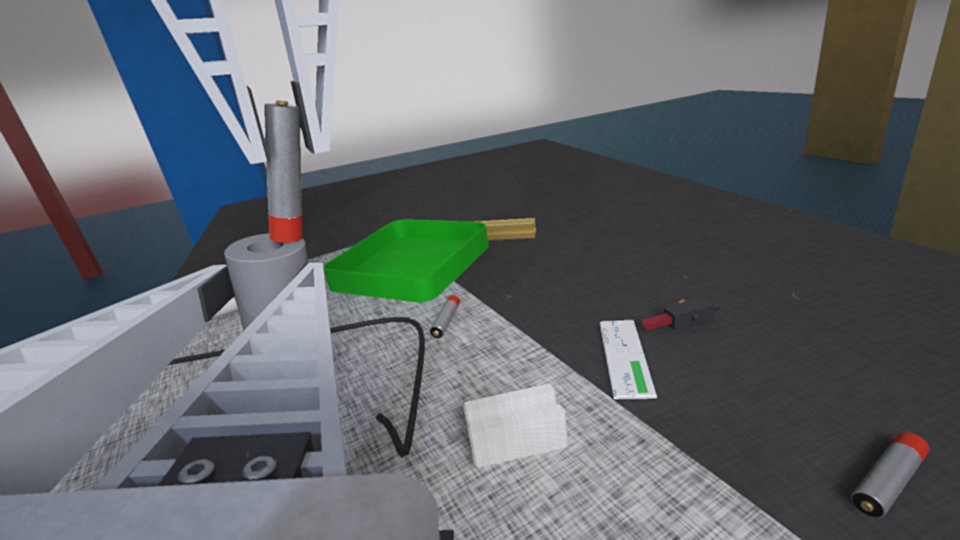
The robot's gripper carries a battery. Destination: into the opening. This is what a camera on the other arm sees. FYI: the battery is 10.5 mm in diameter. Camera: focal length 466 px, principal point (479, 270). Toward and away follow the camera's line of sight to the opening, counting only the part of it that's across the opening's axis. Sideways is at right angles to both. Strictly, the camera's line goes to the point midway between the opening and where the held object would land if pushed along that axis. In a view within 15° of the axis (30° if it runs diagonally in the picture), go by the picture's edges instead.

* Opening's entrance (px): (265, 245)
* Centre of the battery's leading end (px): (286, 238)
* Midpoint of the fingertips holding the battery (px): (288, 153)
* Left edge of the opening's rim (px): (246, 248)
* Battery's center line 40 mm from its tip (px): (282, 118)
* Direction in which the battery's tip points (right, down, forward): [-0.12, 0.92, 0.36]
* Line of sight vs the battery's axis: 71°
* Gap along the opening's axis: 0.8 mm
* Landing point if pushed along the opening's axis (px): (286, 240)

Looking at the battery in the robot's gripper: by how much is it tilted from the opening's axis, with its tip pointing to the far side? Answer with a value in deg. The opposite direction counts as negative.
-1

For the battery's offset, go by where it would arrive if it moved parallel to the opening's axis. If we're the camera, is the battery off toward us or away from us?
away from us

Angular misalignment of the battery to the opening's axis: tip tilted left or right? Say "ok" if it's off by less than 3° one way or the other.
Left

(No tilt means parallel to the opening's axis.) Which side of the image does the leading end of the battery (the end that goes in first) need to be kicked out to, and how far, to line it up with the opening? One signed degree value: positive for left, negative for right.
-8°
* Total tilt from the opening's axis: 8°
